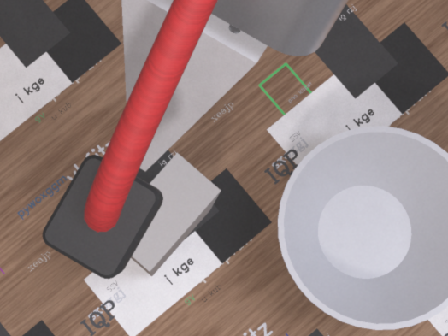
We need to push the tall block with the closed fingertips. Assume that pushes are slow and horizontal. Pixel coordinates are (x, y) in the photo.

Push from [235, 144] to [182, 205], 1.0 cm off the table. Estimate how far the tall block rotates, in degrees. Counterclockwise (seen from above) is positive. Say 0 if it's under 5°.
0
